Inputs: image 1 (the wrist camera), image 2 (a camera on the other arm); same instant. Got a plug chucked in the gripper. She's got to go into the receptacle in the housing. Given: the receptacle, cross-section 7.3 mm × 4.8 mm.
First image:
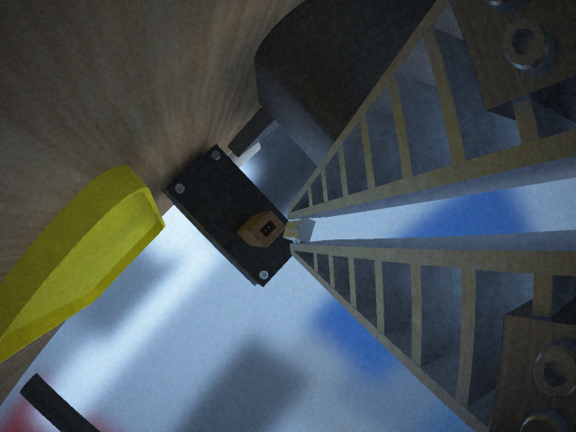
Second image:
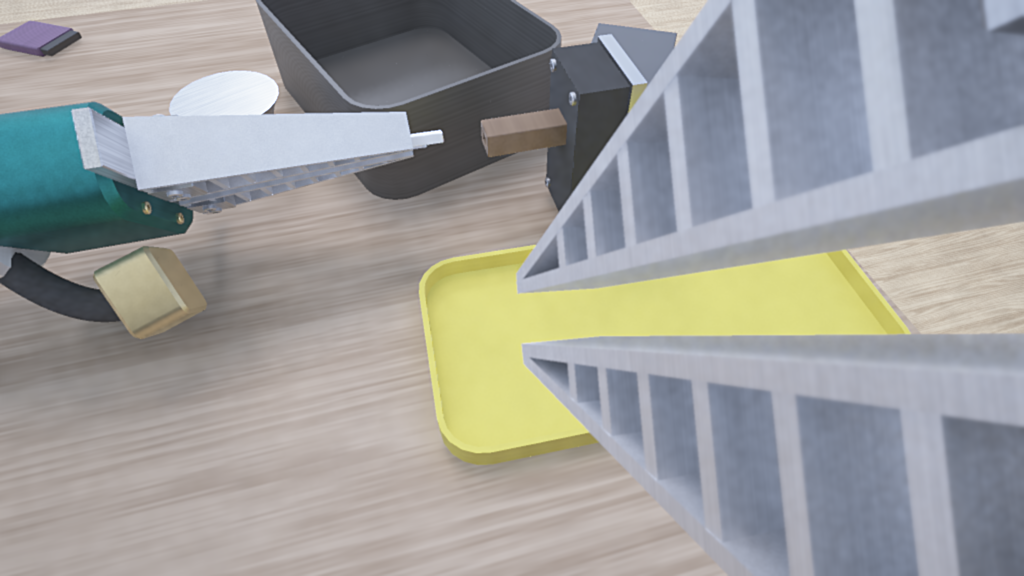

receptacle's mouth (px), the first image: (268, 228)
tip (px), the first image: (289, 231)
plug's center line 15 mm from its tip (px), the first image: (303, 230)
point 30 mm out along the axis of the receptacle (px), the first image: (288, 225)
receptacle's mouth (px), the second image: (484, 138)
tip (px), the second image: (442, 136)
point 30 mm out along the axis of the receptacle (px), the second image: (421, 148)
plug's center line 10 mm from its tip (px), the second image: (420, 139)
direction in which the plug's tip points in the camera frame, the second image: [0.97, -0.18, 0.18]
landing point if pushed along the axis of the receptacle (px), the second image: (483, 129)
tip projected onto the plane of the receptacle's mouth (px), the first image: (276, 232)

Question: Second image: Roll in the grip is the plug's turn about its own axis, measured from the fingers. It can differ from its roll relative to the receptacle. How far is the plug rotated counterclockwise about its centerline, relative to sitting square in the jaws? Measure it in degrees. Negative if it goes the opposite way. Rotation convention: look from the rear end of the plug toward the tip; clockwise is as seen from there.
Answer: -23

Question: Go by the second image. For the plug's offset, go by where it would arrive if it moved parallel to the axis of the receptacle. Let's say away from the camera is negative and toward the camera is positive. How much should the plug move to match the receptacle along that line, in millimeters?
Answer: -1.0 mm

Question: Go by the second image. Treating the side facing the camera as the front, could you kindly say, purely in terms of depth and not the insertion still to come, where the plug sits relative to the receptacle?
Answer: In front of it

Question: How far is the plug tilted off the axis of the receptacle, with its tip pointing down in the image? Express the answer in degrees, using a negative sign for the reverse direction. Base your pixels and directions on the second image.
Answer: 1

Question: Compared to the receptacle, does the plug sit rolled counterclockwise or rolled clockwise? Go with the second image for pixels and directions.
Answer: counterclockwise
